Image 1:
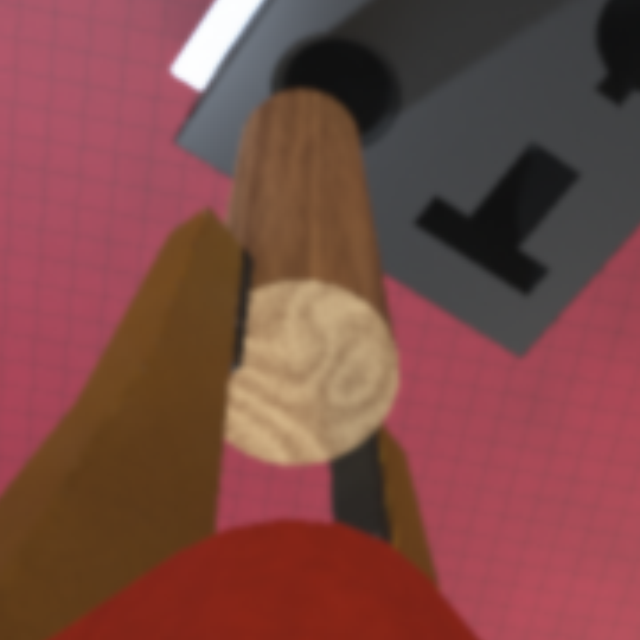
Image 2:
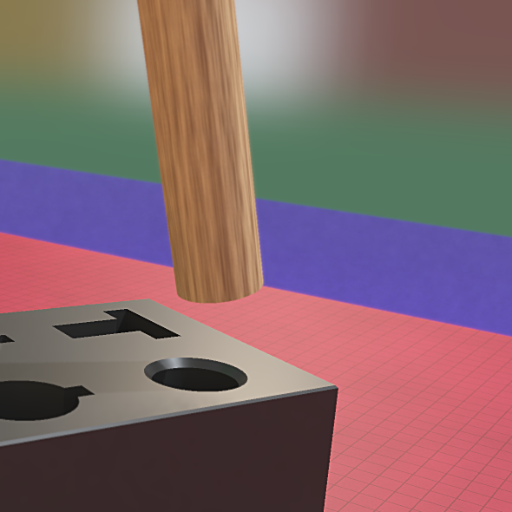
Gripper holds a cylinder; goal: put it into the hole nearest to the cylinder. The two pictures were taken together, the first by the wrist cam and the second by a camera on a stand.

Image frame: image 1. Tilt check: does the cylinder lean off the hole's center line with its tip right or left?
left
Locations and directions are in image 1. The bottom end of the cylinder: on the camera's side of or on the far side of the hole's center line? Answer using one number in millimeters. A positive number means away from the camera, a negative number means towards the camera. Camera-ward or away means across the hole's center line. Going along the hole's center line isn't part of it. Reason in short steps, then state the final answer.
Image 1: tip at (300, 147), hole at (336, 93)
Image 2: tip at (219, 286), hole at (195, 373)
Let g be the gap along the axis, d the offset away from image 1's camera, and s the offset to the right in image 1
s ≈ -3.3 mm
In image 1 it looks 10.8 mm out along the axis: 0.39 g + 0.92 d + 0.02 s = 10.8
In image 2 it looks 21.1 mm out along the axis: 0.95 g + 0.26 d + 0.19 s = 21.1
Solving: g = 22.2 mm, d = 2.4 mm
Final answer: +2.4
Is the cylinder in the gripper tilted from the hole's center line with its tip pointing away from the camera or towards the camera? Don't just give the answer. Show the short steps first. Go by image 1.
If it were straight, the cylinder would be seen about 26° from end-on
It's seen about 14° from end-on
Its back end leans 26 - 14 = 12° towards the camera, so its tip points away from the camera
Final answer: away
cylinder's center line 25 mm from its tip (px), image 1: (300, 186)
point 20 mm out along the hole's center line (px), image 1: (323, 135)
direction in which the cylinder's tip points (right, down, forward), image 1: [-0.15, -0.27, 0.95]
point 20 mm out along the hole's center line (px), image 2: (202, 294)
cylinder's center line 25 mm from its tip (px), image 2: (207, 185)
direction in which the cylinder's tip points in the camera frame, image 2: [0.15, 0.92, 0.36]
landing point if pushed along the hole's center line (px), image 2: (212, 375)
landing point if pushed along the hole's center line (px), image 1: (316, 99)
